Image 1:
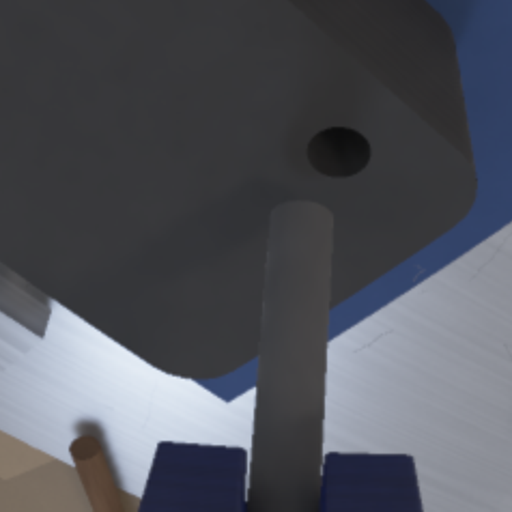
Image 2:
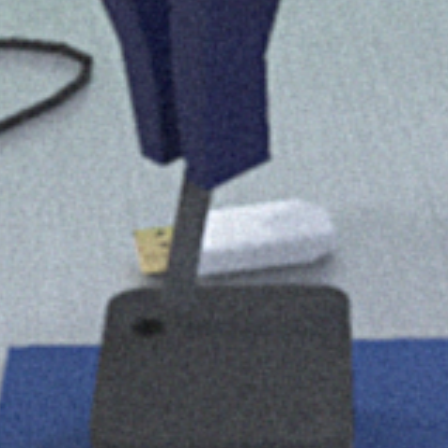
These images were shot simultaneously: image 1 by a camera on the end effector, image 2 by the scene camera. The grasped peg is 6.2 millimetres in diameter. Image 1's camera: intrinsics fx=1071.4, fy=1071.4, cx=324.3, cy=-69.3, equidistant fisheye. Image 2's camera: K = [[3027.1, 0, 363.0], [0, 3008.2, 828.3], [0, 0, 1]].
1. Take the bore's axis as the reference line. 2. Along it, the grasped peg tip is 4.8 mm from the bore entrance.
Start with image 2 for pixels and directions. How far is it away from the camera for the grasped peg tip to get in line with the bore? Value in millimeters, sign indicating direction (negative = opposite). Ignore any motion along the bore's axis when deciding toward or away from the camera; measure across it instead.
-0.1
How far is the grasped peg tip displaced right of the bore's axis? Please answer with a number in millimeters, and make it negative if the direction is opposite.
5.7
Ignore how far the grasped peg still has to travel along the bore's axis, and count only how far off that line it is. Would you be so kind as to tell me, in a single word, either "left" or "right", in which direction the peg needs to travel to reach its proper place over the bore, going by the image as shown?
left
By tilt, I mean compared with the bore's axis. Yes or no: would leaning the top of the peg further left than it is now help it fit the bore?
yes
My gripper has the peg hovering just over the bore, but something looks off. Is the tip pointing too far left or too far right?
Too far left.
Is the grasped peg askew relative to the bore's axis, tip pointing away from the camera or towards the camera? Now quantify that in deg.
towards, 11°
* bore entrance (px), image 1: (338, 152)
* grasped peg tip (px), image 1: (301, 217)
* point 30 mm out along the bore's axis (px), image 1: (335, 382)
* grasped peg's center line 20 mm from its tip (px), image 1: (289, 404)
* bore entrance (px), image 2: (147, 327)
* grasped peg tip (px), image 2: (175, 303)
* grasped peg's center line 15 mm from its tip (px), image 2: (189, 229)
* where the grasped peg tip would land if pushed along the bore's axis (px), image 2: (177, 324)
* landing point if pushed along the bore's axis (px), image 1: (303, 186)
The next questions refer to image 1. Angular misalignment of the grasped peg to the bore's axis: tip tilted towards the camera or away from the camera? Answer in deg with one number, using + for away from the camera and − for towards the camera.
-18
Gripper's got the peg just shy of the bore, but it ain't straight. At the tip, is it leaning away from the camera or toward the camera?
Toward
